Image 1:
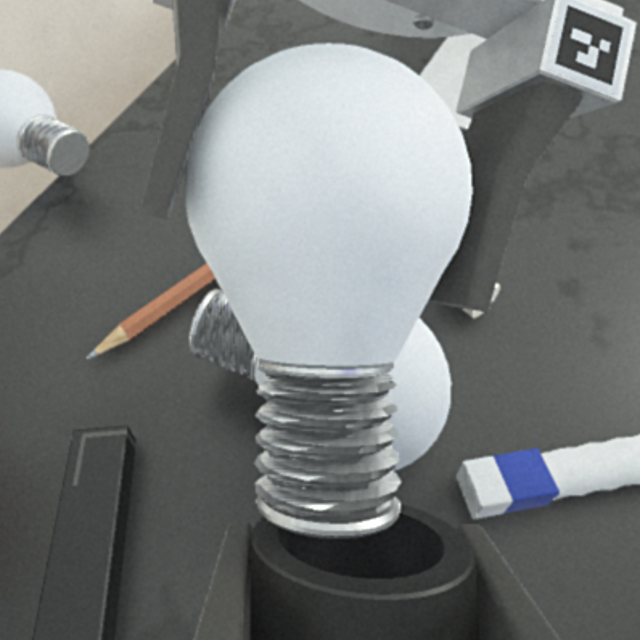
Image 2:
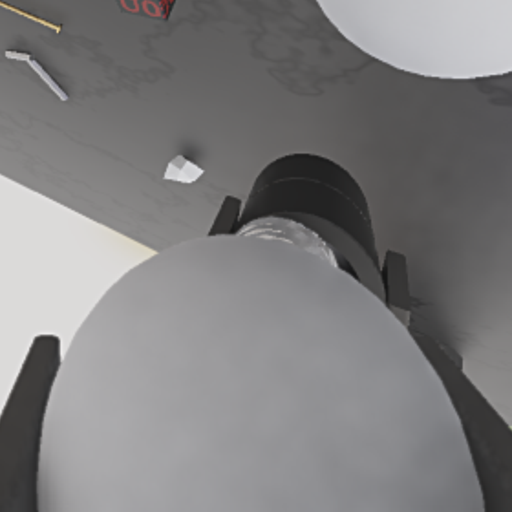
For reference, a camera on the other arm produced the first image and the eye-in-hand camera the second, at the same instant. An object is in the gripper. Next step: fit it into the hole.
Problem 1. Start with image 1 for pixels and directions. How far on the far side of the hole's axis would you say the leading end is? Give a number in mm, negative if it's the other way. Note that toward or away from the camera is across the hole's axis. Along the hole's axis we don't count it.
+3.8

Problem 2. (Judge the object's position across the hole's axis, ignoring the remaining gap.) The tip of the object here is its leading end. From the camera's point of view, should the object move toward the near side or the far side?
Toward the near side.

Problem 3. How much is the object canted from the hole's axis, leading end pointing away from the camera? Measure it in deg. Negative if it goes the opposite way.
0

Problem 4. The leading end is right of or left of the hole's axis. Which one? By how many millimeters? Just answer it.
5.4 mm left

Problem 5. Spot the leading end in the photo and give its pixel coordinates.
[326, 508]

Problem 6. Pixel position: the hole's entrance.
[358, 535]

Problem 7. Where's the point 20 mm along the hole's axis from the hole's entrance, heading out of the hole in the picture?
[355, 409]

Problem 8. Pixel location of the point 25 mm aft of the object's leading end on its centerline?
[325, 361]

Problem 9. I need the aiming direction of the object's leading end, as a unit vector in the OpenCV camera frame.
[-0.01, 0.98, -0.19]

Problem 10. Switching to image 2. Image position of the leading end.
[280, 273]

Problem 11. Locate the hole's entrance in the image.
[299, 295]

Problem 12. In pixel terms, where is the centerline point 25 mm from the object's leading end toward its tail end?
[270, 331]

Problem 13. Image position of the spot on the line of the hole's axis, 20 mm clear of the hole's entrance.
[295, 342]

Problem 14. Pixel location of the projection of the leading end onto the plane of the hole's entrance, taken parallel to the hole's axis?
[281, 268]

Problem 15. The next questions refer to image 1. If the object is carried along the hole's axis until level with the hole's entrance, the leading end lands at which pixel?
[327, 523]

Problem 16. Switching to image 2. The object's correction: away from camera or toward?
Away from the camera.

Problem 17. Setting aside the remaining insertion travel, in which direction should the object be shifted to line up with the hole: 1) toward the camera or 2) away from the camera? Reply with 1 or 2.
2
